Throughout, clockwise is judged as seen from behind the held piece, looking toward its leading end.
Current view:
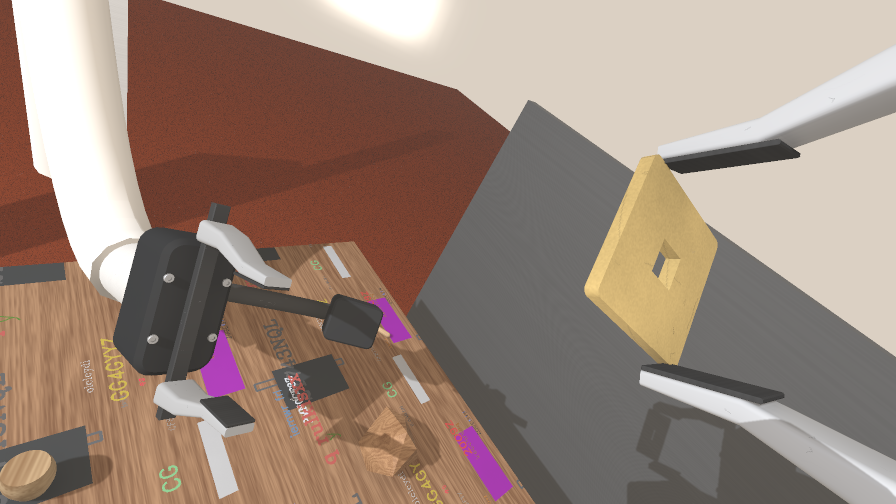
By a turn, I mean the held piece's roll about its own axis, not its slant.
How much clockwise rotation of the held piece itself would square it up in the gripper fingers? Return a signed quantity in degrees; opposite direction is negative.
-28

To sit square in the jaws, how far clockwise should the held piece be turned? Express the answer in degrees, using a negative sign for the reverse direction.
-28
